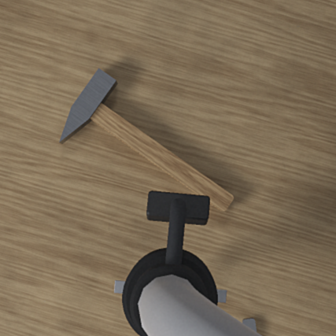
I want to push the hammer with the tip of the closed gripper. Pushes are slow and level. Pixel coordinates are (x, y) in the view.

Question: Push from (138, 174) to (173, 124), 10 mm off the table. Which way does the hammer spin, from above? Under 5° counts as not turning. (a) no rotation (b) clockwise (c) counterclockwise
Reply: c
